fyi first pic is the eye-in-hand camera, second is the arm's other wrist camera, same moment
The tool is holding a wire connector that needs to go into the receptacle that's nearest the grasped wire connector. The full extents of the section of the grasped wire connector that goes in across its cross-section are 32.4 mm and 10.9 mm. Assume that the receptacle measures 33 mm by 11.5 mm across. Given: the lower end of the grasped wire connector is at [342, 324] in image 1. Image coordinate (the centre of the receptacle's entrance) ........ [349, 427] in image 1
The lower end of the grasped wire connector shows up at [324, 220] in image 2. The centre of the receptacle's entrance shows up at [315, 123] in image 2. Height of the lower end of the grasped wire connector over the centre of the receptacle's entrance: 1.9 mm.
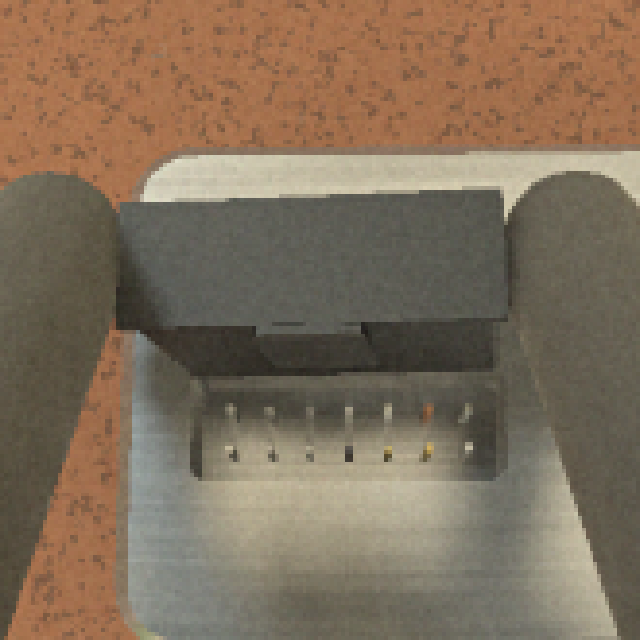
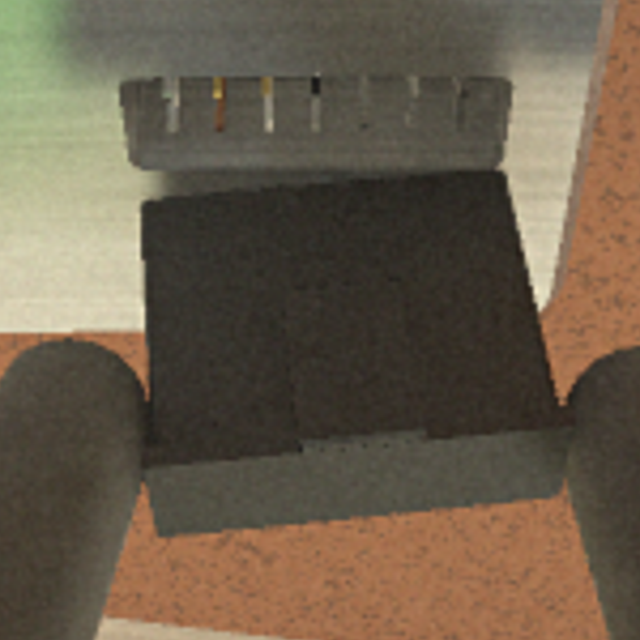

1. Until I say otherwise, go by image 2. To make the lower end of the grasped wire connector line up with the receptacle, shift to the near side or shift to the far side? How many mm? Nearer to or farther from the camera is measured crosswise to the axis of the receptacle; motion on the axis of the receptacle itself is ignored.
near side, 10.6 mm
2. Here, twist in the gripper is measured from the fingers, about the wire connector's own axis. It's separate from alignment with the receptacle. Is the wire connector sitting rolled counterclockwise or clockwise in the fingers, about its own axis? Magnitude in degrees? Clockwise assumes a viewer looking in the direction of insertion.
0°
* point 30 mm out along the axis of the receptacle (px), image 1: [349, 382]
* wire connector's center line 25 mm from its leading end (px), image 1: [311, 266]
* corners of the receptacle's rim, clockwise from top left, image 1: [192, 373], [505, 371], [508, 479], [190, 480]
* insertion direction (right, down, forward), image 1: [0.05, 0.36, 0.93]
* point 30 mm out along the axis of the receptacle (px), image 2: [315, 420]
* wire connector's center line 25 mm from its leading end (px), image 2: [357, 458]
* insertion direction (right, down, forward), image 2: [-0.02, -0.85, 0.53]
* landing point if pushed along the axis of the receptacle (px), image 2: [324, 204]
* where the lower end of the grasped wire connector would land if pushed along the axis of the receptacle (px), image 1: [342, 328]
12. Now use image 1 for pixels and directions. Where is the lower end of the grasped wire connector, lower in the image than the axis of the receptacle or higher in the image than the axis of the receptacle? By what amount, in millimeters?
higher, 10.7 mm
